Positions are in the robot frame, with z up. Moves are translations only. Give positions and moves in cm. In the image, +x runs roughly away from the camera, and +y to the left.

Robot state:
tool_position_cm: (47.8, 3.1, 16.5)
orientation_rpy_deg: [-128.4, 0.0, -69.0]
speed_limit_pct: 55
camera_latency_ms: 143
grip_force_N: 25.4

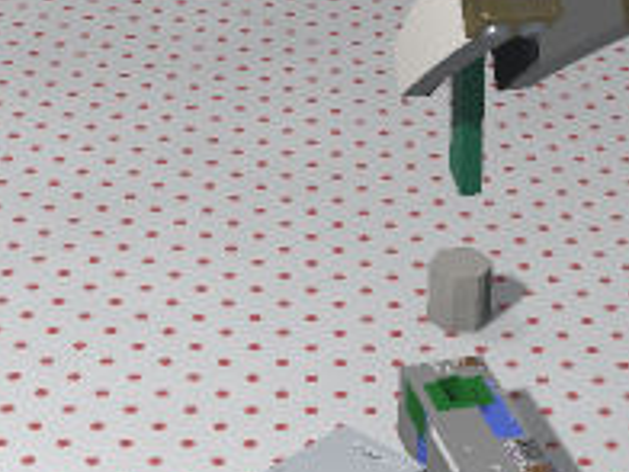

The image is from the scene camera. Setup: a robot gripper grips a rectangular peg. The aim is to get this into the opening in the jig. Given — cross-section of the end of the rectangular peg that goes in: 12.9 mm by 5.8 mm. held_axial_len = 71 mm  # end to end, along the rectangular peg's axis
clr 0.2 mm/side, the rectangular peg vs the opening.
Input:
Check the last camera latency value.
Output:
143 ms
